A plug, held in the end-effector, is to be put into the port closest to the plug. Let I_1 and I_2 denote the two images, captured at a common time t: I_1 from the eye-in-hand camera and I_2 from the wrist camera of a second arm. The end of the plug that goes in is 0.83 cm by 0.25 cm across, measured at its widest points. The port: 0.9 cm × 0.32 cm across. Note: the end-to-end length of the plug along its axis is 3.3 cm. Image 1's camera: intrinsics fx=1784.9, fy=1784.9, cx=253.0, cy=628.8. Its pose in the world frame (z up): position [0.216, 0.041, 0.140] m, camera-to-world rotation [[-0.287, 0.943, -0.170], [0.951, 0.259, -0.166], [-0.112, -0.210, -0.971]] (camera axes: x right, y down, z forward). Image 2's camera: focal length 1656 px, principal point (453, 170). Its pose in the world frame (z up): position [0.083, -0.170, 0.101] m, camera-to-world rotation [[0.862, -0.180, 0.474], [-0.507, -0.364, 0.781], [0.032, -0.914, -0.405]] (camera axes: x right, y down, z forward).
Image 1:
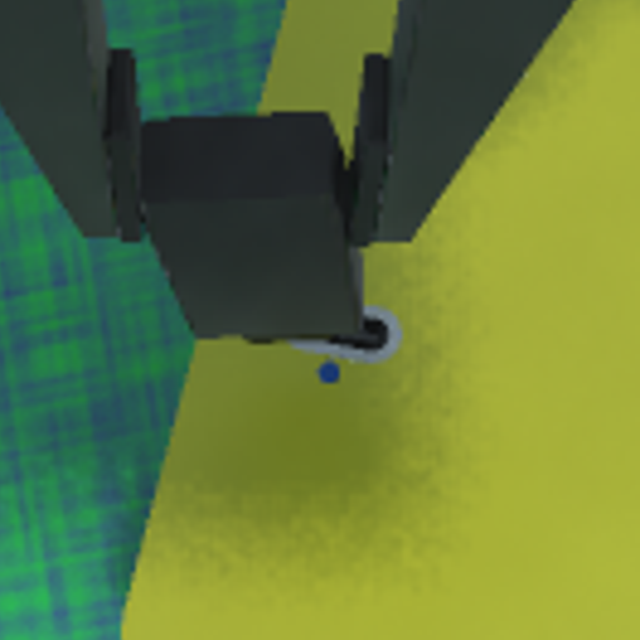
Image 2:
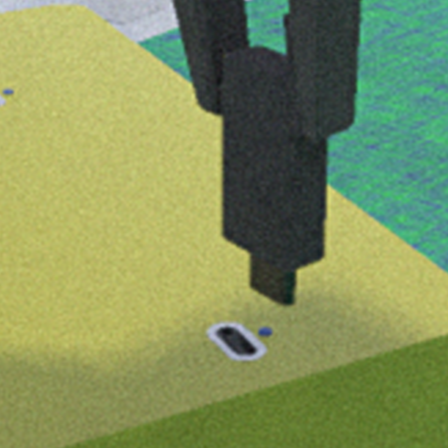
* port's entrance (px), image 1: (340, 328)
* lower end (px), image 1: (287, 329)
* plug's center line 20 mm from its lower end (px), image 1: (258, 236)
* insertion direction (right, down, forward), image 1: [0.11, 0.21, 0.97]
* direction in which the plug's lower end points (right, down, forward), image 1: [0.13, 0.19, 0.97]
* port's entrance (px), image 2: (236, 341)
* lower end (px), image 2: (272, 295)
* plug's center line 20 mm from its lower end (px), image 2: (273, 159)
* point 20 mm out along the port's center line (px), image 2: (233, 209)
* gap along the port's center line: 7.7 mm
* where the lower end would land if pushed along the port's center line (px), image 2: (272, 344)
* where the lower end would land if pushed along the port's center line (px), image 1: (295, 361)
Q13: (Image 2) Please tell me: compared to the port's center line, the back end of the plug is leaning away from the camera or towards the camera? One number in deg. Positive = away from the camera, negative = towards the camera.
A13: 0.0
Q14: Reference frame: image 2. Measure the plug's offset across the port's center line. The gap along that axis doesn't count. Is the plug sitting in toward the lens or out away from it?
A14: in
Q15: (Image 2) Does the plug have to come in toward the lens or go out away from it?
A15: out
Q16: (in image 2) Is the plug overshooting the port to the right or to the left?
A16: right
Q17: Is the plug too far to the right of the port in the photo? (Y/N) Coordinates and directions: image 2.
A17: Y
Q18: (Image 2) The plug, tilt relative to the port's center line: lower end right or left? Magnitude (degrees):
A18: 1.3° left
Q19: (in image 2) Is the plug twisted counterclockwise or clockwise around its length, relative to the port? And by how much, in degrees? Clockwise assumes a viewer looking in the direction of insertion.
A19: 13.1° counterclockwise
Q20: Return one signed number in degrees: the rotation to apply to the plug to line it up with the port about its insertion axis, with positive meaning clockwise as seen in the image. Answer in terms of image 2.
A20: 13.1
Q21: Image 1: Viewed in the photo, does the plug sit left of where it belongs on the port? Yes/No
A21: Yes
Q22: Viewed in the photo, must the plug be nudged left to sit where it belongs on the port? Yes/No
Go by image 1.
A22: No
